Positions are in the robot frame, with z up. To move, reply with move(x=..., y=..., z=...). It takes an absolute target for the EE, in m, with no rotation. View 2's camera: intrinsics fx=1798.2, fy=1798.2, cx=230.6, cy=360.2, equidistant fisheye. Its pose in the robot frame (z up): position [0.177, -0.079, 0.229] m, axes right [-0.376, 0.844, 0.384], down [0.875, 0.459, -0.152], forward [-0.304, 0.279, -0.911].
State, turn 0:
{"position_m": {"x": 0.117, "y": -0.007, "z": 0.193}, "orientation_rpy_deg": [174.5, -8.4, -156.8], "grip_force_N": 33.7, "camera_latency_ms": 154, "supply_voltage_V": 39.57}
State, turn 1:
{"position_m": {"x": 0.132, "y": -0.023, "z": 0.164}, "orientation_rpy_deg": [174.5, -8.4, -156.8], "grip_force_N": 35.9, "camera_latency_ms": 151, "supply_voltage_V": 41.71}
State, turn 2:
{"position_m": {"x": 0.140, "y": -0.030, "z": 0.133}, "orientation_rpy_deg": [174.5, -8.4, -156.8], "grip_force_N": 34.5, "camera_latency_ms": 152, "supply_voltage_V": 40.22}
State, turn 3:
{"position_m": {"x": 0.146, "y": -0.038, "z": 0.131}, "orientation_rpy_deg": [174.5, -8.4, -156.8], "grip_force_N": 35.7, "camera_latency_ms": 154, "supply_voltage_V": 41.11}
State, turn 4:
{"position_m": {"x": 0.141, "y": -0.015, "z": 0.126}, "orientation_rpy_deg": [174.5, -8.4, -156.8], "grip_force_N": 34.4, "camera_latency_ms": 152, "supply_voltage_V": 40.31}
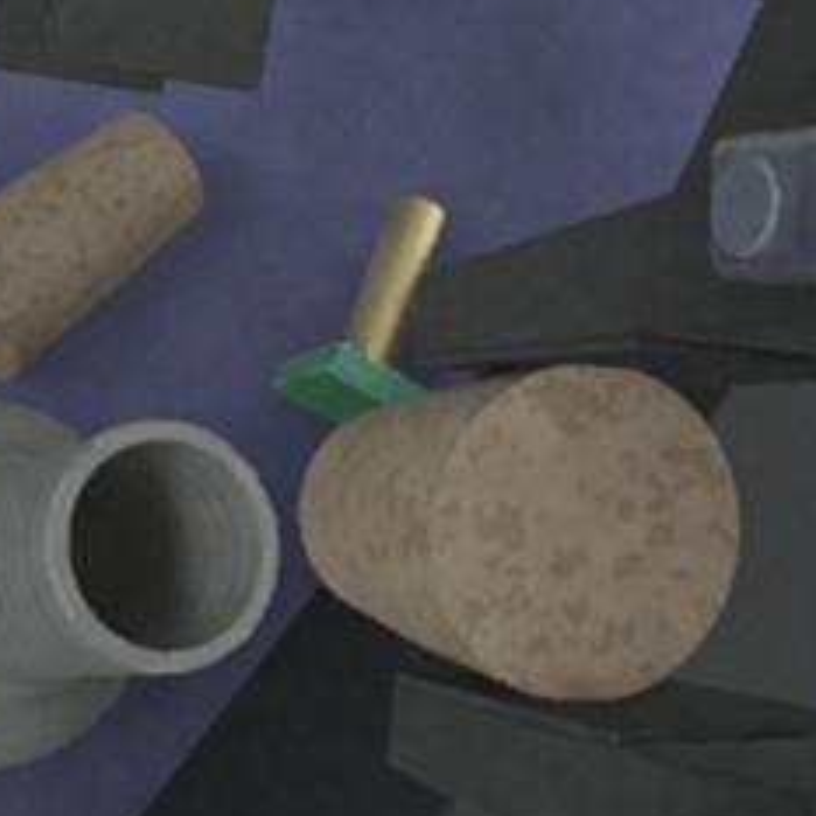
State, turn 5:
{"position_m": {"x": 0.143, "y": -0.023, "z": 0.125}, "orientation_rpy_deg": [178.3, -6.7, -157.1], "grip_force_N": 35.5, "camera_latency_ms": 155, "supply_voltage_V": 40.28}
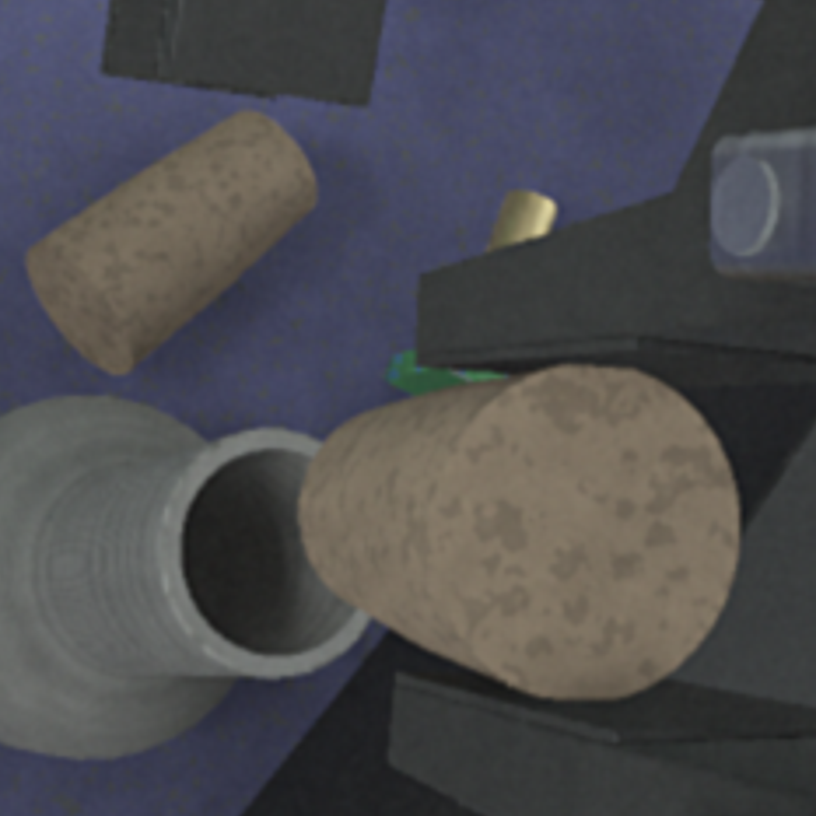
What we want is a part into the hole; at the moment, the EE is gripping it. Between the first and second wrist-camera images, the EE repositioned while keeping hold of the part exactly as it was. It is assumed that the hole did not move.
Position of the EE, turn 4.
{"x": 0.141, "y": -0.015, "z": 0.126}
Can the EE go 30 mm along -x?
move(x=0.113, y=-0.023, z=0.125)
